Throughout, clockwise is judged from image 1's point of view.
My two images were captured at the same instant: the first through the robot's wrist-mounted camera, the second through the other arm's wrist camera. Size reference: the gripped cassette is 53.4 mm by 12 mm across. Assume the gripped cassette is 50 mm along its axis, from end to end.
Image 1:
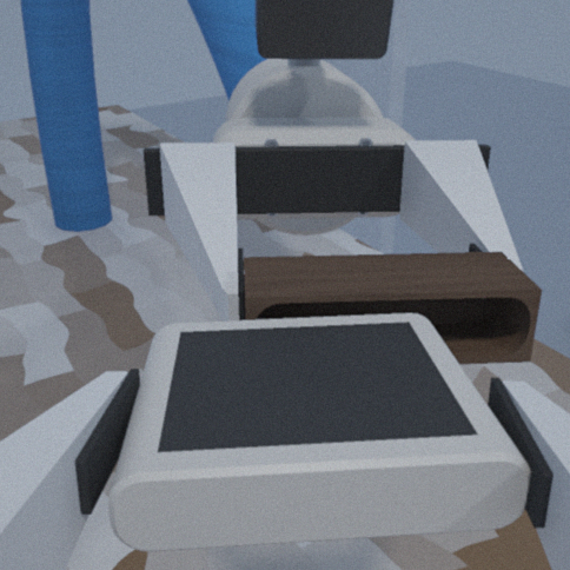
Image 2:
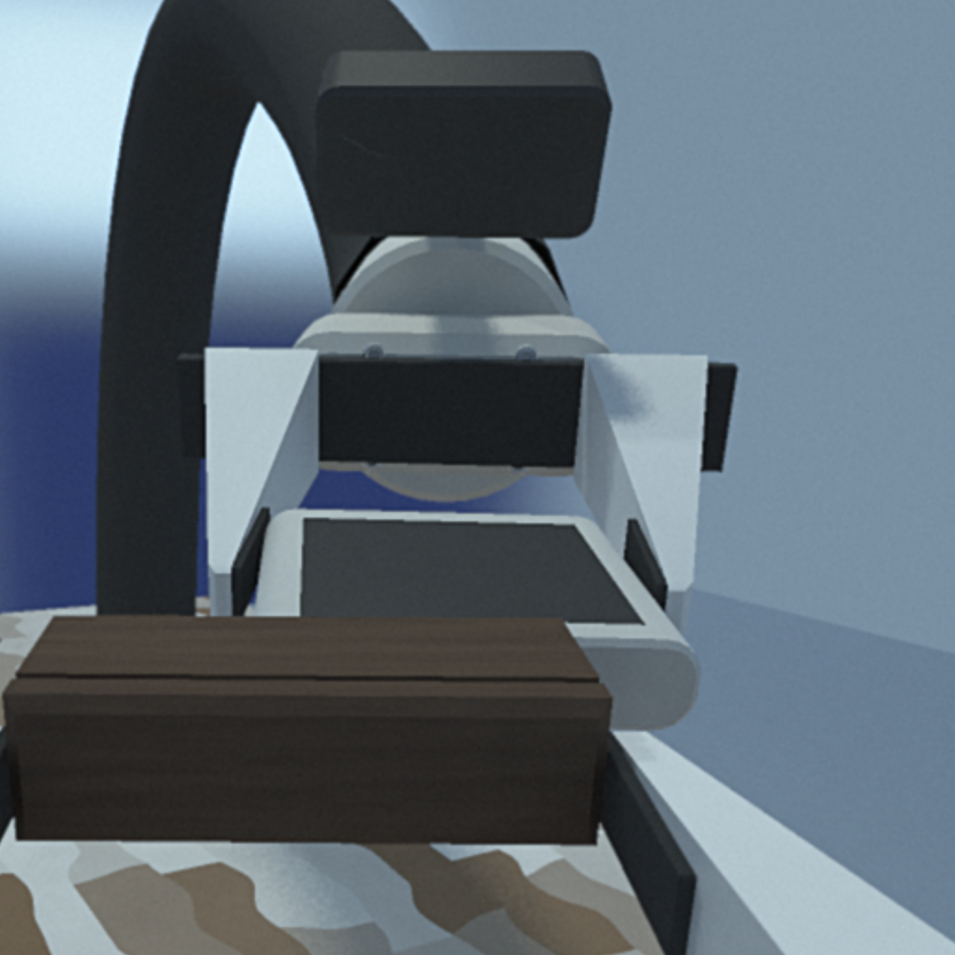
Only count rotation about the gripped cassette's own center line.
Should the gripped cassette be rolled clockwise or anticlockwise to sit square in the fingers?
clockwise

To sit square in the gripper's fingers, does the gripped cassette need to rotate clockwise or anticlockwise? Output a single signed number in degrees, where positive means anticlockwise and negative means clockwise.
-2
